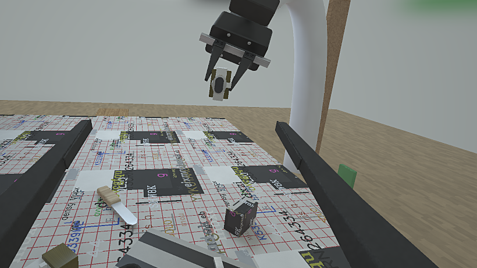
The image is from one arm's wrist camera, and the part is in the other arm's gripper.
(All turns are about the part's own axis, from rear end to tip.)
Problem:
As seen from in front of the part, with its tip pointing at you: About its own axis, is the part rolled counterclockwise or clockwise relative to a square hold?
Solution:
Counterclockwise

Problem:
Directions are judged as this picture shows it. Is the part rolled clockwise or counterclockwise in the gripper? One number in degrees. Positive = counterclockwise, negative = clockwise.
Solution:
16

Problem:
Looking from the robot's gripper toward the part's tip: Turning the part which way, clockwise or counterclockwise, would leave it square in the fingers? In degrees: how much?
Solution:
Counterclockwise, 16 deg

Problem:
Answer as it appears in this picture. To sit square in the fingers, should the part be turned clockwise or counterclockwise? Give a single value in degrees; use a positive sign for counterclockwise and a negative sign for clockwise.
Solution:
-16
